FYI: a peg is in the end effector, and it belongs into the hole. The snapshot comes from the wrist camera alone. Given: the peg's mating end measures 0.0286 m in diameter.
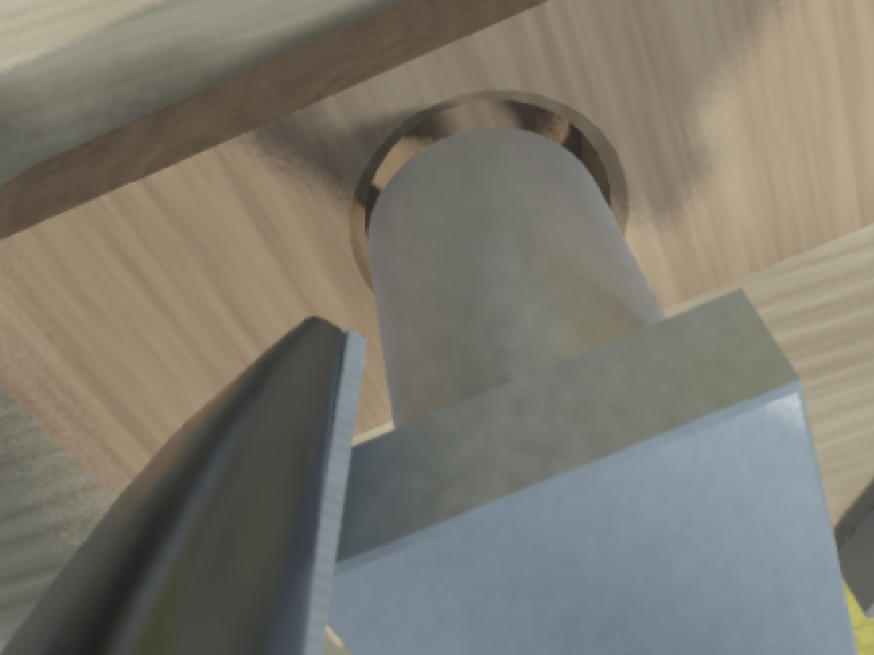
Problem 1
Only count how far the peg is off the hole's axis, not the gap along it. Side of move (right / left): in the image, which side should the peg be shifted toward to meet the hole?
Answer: Right
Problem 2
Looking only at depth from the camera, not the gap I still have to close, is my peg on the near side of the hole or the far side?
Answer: It's on the near side.
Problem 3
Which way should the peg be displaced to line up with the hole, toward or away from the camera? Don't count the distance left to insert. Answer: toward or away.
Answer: away
